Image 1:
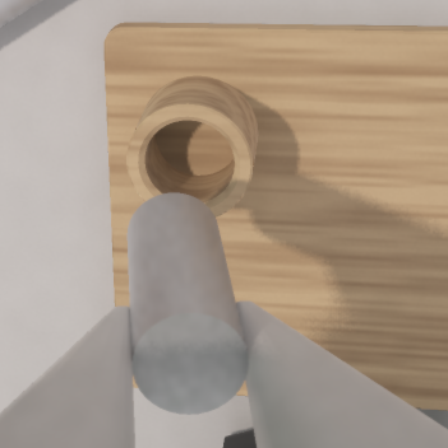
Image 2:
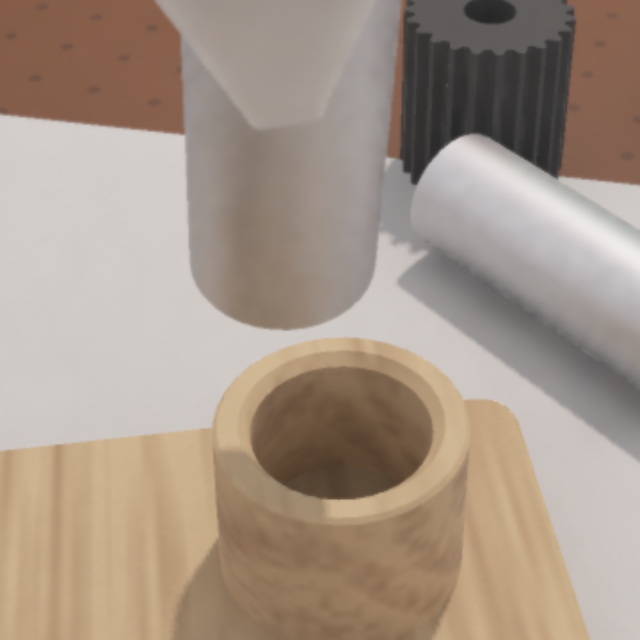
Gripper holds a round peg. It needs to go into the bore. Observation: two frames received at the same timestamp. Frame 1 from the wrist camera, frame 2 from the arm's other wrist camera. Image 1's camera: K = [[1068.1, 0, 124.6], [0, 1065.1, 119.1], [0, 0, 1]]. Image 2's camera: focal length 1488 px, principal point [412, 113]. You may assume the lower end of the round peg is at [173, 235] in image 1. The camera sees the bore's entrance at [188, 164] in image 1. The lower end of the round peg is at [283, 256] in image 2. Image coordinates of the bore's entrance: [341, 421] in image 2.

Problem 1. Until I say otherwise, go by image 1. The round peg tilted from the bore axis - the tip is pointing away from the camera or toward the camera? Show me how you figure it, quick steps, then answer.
Tip at [173, 235]
30 mm back along its center line: [185, 330]
If it were straight, that would be at [143, 333]
The difference has a component of 13.8 px toward the camera
At about 6.41 px/mm, that's 13.8 / 6.41 = 2.2 mm
Its back end leans asin(2.2 / 30) = 4° that way, so its tip points away from the camera
Answer: away
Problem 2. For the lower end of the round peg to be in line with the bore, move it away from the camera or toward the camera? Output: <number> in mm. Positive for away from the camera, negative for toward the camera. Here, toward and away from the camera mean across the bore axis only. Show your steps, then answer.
Image 1: tip at [173, 235], bore at [188, 164]
Image 2: tip at [283, 256], bore at [341, 421]
Let g be the gap along the axis, d the offset away from image 1's camera, and s the offset to the right in image 1
s ≈ 0.9 mm
In image 1 it looks 11.5 mm out along the axis: 0.4 g + 0.92 d - 0.01 s = 11.5
In image 2 it looks 12.8 mm out along the axis: 0.71 g + 0.1 d - 0.7 s = 12.8
Solving: g = 18.3 mm, d = 4.6 mm
Answer: -4.6
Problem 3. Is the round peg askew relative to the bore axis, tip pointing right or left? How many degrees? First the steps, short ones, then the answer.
Tip at [173, 235]
30 mm back along its center line: [185, 330]
If it were straight, that would be at [143, 333]
The difference has a component of 39.3 px right
At about 7.52 px/mm, that's 39.3 / 7.52 = 5.2 mm
Its back end leans asin(5.2 / 30) = 10° that way, so its tip points left
Answer: left, 10 degrees
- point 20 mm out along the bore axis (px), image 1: [173, 213]
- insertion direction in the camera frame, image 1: [0.17, -0.34, 0.92]
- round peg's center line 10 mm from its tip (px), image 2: [285, 168]
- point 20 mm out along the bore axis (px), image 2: [341, 237]
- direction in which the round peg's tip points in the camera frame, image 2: [-0.08, 0.72, 0.69]
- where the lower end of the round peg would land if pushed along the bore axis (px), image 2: [287, 423]
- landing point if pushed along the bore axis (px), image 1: [186, 188]
